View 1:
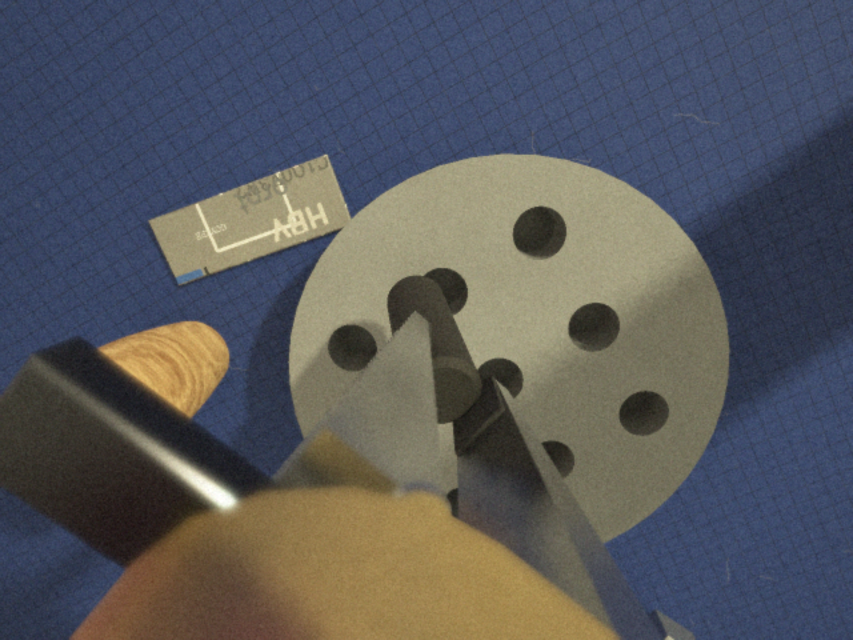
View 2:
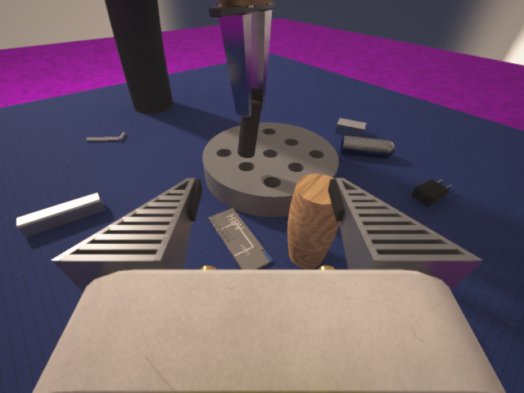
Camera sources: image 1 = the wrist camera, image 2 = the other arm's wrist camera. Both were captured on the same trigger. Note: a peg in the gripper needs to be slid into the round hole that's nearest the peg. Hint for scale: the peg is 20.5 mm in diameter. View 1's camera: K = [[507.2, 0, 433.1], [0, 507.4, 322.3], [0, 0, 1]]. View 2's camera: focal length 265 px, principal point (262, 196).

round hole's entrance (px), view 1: (442, 293)
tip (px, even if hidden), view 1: (414, 300)
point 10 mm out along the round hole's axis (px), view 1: (441, 298)
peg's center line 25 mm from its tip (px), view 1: (424, 330)
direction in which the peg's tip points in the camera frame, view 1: [-0.15, -0.43, 0.89]
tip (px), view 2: (245, 155)
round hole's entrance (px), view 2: (246, 166)
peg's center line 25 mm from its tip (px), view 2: (248, 134)
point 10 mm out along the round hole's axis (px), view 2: (246, 159)
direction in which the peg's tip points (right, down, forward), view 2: [-0.15, 0.87, 0.46]
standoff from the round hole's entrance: 22.4 mm
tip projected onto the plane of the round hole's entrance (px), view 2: (246, 170)
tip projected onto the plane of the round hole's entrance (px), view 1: (419, 287)
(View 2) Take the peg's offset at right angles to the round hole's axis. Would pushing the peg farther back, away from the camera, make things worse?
No
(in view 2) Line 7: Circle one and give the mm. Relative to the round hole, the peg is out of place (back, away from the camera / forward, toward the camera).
Forward, toward the camera, 9.5 mm
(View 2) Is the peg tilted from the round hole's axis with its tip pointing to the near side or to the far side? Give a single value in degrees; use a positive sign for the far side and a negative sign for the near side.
-13
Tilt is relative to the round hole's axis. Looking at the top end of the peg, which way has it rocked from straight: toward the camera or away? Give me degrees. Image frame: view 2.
Away from the camera, 13°
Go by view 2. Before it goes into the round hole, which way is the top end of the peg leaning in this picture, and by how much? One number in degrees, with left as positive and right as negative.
-8°
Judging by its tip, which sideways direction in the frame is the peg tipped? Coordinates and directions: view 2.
Left
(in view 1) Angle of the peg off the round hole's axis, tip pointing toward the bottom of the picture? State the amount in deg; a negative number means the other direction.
-10
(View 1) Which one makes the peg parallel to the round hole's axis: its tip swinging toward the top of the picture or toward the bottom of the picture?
down
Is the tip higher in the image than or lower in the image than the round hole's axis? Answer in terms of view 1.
higher
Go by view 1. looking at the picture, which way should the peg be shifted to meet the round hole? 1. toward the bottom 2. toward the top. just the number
1
